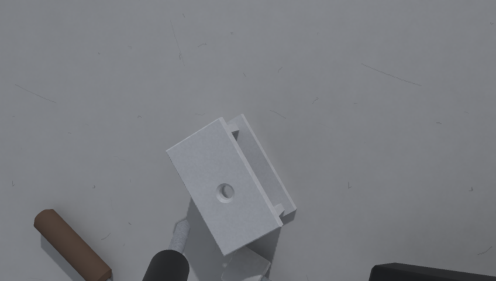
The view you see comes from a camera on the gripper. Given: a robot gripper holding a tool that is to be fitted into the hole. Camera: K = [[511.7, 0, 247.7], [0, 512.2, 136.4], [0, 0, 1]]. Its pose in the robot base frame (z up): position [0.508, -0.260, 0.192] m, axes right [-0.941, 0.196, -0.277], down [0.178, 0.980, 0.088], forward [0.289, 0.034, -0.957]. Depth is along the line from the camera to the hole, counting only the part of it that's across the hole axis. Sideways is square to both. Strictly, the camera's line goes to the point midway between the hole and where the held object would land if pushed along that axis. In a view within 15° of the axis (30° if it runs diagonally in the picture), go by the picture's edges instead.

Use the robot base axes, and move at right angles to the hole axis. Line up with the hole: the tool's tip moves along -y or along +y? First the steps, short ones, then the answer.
Move toward the bottom of the picture ≈ -1.0 mm, along [-0.36, 0.93, 0.00]
Move to the far side ≈ -15.4 mm, along [0.93, 0.36, 0.00]
y: -1.0 × 0.93 + -15.4 × 0.36 = -6.5 mm
Answer: -y

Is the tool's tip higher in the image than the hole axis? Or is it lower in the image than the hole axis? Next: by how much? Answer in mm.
Lower, 1.0 mm

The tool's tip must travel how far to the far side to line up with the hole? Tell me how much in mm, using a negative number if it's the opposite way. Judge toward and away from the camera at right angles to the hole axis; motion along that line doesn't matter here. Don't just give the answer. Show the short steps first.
Leading end at [186, 220], hole at [225, 193]
Gap along the axis ≈ 4.9 mm
Pushed straight in, it lands at [191, 217]
Its miss has a component of 41.0 px to the far side
Scale that way ≈ 2.66 px/mm
Offset = 41.0 / 2.66 = 15.4 mm
Answer: -15.4

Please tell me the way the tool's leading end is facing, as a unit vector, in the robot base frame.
[0.25, -0.15, -0.96]

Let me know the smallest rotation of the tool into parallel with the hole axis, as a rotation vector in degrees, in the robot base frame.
[9, 15, 0]

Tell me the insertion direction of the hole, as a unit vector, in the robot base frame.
[0.00, 0.00, -1.00]

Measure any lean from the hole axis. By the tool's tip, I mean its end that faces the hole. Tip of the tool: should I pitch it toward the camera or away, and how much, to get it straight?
Toward, 11°

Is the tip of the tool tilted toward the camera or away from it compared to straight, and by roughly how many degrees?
Away from the camera, 11°

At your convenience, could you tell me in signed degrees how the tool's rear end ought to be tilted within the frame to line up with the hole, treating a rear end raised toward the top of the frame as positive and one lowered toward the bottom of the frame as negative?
+13°

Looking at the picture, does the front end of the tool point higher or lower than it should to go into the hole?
higher
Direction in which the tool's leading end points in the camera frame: [0.00, -0.18, 0.98]
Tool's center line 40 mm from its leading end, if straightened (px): [126, 257]
